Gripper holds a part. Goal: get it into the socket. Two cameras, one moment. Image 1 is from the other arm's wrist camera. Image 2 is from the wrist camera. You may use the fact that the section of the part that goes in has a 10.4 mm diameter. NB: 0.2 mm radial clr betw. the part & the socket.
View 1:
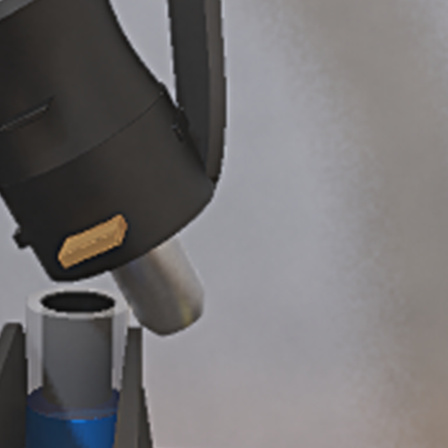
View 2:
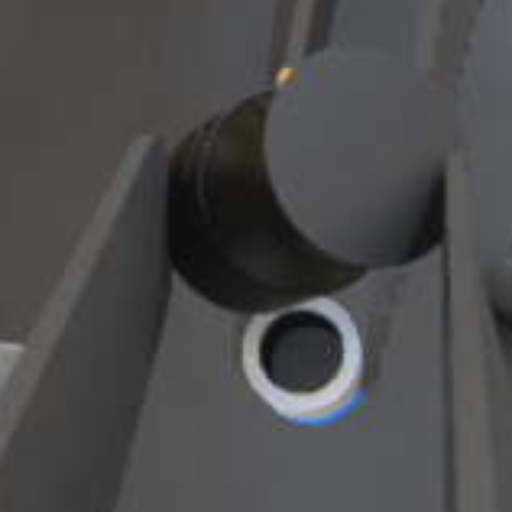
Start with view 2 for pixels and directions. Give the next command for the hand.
Tilt the part's back end 30° to the left, pivoting on its tip. Shift the part 13 mm to the right and 15 mm toward the bottom of the picture. Then slide it straight in.
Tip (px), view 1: [179, 319]
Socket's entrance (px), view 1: [77, 301]
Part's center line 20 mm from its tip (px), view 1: [111, 194]
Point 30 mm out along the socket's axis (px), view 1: [80, 95]
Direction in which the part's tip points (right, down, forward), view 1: [0.46, 0.79, 0.41]
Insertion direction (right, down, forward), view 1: [-0.04, 0.93, 0.37]
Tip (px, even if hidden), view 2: [206, 236]
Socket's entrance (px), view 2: [301, 351]
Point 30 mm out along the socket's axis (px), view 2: [280, 318]
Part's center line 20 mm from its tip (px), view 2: [267, 206]
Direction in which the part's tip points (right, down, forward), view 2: [-0.49, 0.21, 0.85]
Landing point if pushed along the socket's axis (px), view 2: [209, 239]
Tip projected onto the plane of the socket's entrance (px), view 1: [179, 333]
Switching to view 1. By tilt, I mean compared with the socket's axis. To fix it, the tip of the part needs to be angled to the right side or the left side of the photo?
It needs to be angled to the left side.
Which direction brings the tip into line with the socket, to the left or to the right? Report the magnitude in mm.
Left, 15 mm
